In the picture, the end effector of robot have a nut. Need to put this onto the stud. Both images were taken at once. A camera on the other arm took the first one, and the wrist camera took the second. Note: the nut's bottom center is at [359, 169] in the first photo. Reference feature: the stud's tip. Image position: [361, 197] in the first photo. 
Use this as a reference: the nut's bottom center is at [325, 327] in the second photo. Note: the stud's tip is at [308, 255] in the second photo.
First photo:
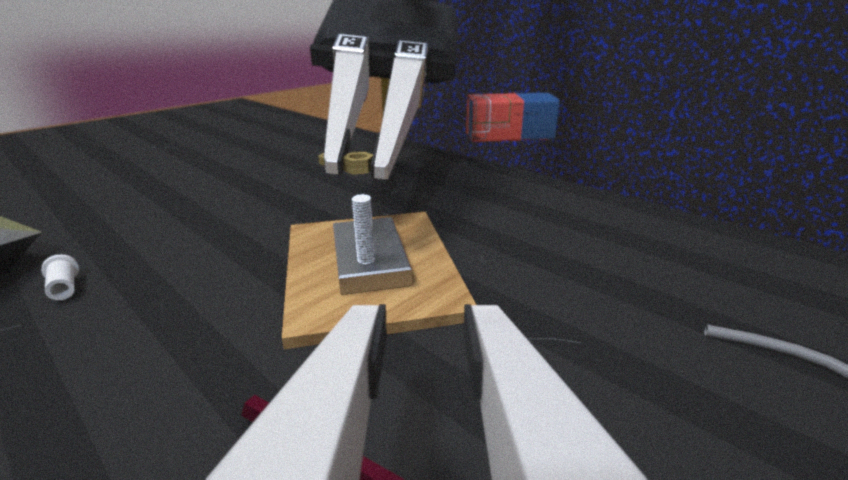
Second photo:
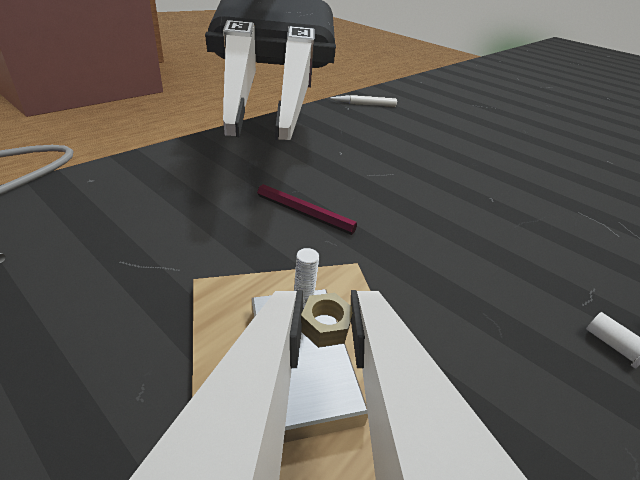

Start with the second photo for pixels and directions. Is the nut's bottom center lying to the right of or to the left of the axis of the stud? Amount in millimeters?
Right, 8.2 mm

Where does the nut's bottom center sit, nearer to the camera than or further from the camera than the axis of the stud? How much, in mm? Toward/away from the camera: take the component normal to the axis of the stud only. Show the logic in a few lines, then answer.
The second photo: bottom at [325, 327], stud at [308, 255]
The first photo: bottom at [359, 169], stud at [361, 197]
Let g be the gap along the axis, d the offset away from the second photo's camera, and s the offset to the right in the second photo
s ≈ 8.2 mm
In the second photo it looks -19.7 mm out along the axis: 0.76 g + 0.65 d - 0.03 s = -19.7
In the first photo it looks 13.3 mm out along the axis: 0.93 g - 0.36 d + 0.09 s = 13.3
Solving: g = 1.3 mm, d = -31.5 mm
Answer: Nearer, 31.5 mm

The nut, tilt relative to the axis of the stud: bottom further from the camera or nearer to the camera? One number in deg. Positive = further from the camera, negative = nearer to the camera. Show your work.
If it were straight, the nut would be seen about 39° from end-on
It's seen about 39° from end-on
Its top leans 39 - 39 = 0°
Answer: 0

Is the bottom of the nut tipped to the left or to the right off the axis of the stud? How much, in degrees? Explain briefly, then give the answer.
Bottom at [325, 327]
10 mm back along its center line: [329, 303]
If it were straight, that would be at [329, 303]
The difference has a component of 0.1 px to the left
At about 3.78 px/mm, that's 0.1 / 3.78 = 0.0 mm
Its top leans asin(0.0 / 10) = 0° that way
Answer: 0 degrees
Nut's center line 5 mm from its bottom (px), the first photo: [358, 159]
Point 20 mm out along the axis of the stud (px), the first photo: [357, 151]
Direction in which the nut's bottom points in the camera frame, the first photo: [0.01, 0.89, 0.45]
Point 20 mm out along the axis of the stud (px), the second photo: [312, 207]
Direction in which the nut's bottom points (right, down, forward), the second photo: [-0.10, 0.78, 0.62]
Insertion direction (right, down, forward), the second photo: [-0.11, 0.78, 0.61]
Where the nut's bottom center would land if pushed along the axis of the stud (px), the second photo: [324, 330]
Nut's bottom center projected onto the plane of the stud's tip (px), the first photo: [359, 172]

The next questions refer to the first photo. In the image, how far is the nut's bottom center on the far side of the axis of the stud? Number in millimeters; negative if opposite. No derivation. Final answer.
32.4

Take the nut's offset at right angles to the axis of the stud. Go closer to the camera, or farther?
Closer.
